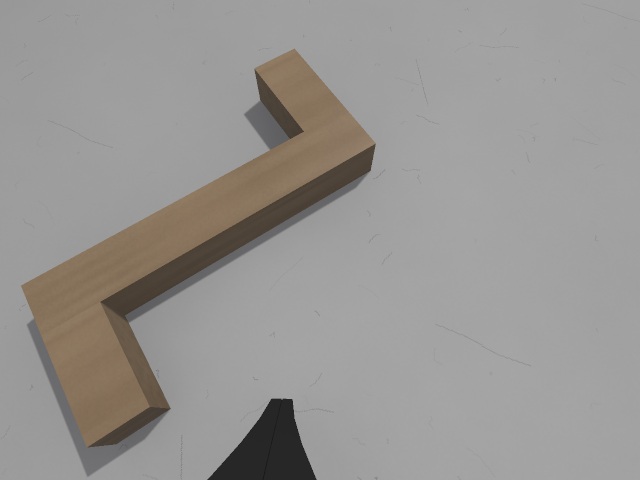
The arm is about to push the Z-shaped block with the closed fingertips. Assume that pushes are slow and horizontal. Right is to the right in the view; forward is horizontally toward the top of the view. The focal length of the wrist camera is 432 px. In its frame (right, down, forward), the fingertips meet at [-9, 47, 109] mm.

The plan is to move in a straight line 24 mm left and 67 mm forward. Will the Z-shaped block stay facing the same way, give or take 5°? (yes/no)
yes
